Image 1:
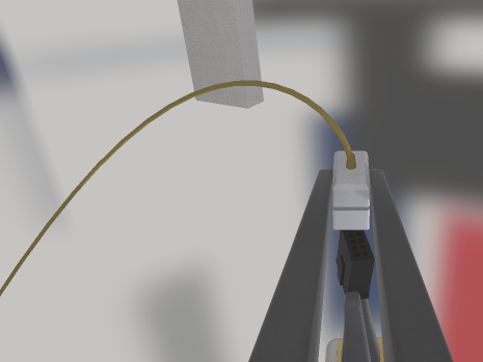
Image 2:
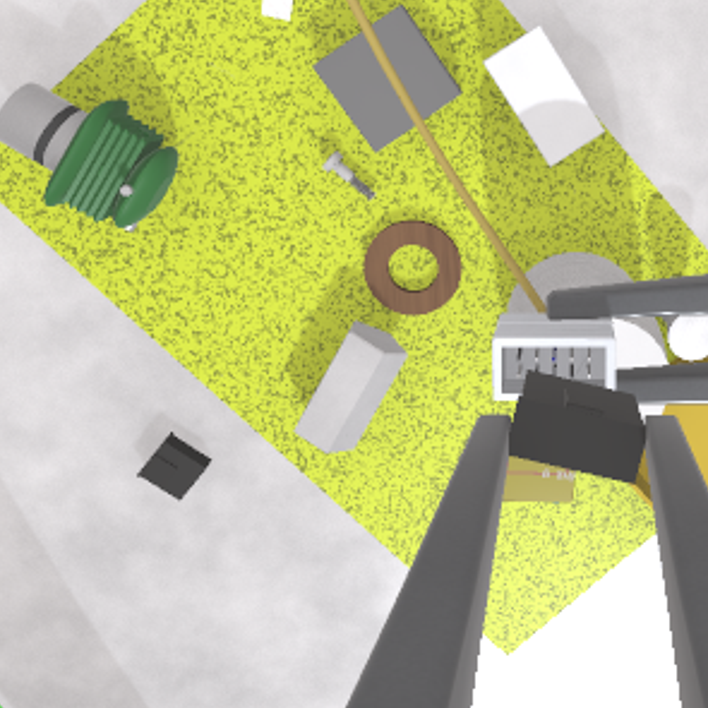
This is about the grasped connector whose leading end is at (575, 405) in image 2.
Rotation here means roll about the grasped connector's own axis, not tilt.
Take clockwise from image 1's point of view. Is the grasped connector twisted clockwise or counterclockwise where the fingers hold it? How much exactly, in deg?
counterclockwise, 14°
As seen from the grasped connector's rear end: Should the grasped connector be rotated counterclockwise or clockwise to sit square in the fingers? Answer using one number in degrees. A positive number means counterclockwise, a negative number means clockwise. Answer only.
14
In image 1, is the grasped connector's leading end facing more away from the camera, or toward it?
toward
